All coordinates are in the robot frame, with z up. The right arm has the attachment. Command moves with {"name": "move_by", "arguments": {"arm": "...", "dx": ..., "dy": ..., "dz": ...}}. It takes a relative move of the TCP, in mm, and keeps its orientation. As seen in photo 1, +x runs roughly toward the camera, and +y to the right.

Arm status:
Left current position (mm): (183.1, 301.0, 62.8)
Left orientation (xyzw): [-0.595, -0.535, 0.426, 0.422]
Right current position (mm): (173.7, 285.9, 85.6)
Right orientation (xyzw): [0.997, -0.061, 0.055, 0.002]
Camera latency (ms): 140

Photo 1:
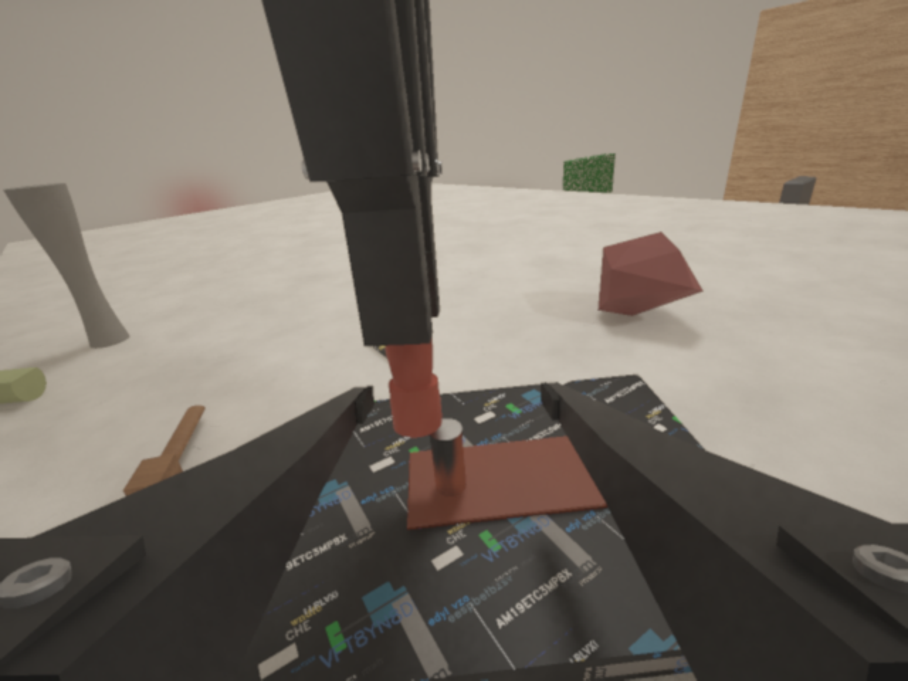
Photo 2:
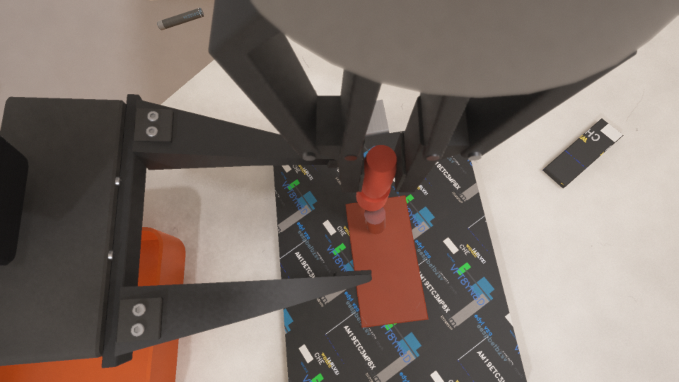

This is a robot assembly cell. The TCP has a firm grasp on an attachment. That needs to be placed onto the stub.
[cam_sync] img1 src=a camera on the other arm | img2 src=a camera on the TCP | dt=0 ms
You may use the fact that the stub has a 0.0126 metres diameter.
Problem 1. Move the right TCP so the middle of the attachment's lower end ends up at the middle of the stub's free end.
{"name": "move_by", "arguments": {"arm": "right", "dx": -0.5, "dy": 9.8, "dz": -3.9}}

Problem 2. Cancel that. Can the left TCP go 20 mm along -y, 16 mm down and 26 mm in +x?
{"name": "move_by", "arguments": {"arm": "left", "dx": 26.0, "dy": -20.0, "dz": -16.0}}
